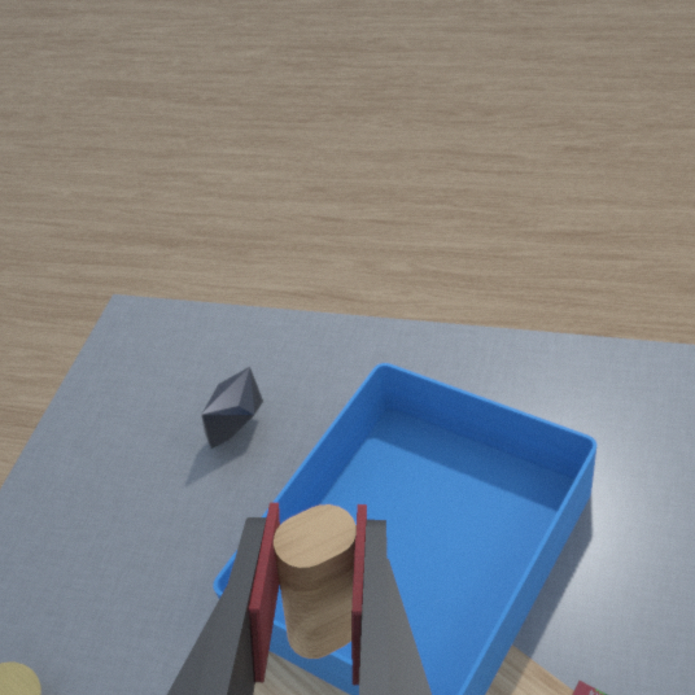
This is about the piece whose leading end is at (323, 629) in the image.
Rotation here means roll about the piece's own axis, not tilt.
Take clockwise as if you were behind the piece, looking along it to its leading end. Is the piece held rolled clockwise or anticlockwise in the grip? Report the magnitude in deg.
anticlockwise, 31 degrees

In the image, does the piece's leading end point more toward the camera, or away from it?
away

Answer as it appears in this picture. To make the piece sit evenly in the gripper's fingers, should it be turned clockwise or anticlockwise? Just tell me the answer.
clockwise
